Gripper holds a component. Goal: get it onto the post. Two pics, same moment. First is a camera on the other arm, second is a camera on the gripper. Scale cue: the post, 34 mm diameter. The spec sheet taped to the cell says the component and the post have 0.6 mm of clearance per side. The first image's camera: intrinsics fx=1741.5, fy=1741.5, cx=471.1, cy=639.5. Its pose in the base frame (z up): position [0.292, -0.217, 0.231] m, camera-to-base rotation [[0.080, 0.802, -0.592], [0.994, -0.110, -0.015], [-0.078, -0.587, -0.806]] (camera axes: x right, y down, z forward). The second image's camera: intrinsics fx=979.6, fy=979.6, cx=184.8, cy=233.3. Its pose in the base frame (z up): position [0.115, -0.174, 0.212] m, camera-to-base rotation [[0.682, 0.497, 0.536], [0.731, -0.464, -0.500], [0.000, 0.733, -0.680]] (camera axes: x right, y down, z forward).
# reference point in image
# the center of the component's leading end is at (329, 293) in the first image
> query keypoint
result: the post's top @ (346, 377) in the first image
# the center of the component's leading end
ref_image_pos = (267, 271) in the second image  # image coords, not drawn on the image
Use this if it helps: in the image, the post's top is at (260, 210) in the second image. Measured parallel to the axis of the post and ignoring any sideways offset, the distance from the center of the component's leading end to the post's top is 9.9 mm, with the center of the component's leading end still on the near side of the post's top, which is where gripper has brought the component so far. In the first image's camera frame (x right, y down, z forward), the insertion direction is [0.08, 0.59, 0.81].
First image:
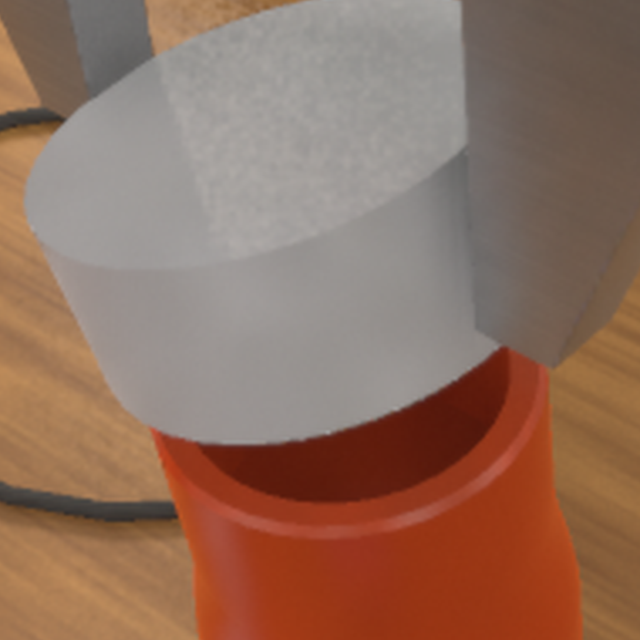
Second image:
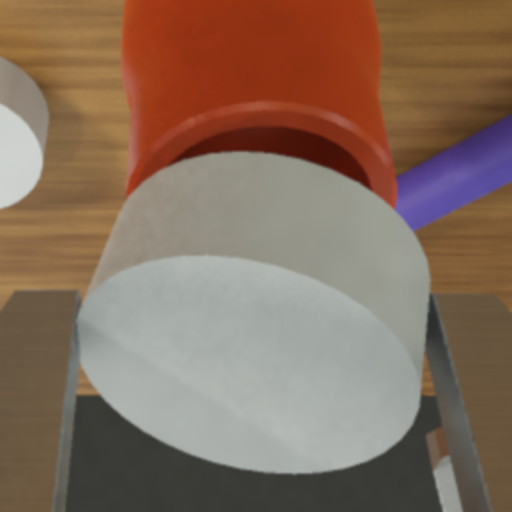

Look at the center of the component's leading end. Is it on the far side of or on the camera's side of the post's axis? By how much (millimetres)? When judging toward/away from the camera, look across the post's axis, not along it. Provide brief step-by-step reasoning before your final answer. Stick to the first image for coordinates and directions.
The first image: leading end at (329, 293), post at (346, 377)
The second image: leading end at (267, 271), post at (260, 210)
Let g be the gap along the axis, d the offset away from the first image's camera, and s the offset to the right in the first image
s ≈ -0.1 mm
In the first image it looks 6.8 mm out along the axis: 0.71 g + 0.7 d = 6.8
In the second image it looks 7.3 mm out along the axis: 0.72 g - 0.51 d - 0.47 s = 7.3
Solving: g = 9.9 mm, d = -0.3 mm
Final answer: 0.3 mm to the camera's side
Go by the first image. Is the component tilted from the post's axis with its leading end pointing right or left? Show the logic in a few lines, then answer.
Leading end at (329, 293)
10 mm back along its center line: (288, 184)
If it were straight, that would be at (310, 193)
The difference has a component of 19.4 px left
At about 13.29 px/mm, that's 19.4 / 13.29 = 1.5 mm
Its rear end leans asin(1.5 / 10) = 9° that way, so its leading end points right
Final answer: Right
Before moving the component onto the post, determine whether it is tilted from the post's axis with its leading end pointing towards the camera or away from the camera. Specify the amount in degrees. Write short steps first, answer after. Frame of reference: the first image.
If it were straight, the component would be seen about 48° from end-on
It's seen about 59° from end-on
Its rear end leans 59 - 48 = 11° away from the camera, so its leading end points towards the camera
Final answer: 11° towards
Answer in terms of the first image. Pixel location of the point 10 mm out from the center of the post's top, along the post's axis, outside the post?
(329, 288)
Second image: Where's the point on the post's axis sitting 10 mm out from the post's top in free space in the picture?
(265, 270)
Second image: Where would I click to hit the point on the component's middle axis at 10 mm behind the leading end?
(251, 337)
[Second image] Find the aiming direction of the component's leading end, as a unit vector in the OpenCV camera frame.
[0.24, -0.70, 0.67]
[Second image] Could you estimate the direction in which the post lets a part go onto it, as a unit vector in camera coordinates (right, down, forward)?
[0.00, -0.73, 0.68]
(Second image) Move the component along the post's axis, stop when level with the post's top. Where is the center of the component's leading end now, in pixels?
(262, 212)
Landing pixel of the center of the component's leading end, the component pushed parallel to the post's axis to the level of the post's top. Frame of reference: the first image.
(346, 380)
